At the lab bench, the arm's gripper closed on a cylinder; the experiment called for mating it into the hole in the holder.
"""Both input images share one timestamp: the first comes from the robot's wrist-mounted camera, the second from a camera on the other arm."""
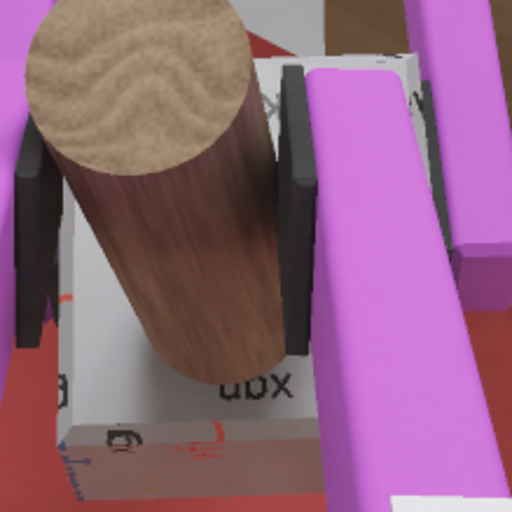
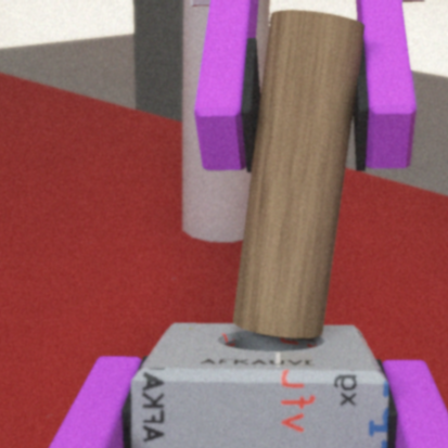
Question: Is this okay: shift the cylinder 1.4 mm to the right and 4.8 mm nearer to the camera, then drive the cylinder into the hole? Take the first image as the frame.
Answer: No. That move goes the wrong way. Swing the cylinder's tail end 6° to the right, pivoting on its tip. Move the cylinder 1.4 mm to the right and 4.8 mm further from the camera. Then guide it straight in.
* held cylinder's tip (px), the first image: [224, 300]
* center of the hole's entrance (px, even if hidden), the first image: [235, 269]
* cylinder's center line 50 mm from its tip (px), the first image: [167, 148]
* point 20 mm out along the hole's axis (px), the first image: [235, 215]
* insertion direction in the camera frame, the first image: [0.02, 0.51, 0.86]
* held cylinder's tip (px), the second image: [278, 327]
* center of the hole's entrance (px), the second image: [271, 339]
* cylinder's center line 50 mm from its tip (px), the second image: [306, 109]
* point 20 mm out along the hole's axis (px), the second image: [272, 252]
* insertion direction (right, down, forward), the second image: [-0.02, 0.99, 0.13]
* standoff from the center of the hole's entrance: 2.1 mm
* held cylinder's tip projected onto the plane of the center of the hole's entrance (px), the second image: [277, 335]
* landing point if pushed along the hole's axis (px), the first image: [224, 305]
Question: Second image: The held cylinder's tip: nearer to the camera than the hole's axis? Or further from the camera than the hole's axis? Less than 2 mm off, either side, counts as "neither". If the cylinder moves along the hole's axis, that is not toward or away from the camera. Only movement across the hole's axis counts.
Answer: further
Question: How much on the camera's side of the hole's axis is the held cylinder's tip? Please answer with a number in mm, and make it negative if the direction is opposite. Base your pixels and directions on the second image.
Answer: -4.7
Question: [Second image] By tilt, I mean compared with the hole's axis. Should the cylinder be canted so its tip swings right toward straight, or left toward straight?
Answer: Right
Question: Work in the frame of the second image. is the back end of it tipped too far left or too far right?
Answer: right
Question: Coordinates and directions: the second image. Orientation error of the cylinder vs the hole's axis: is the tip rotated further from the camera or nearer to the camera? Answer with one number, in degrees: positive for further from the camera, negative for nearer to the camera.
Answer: 1
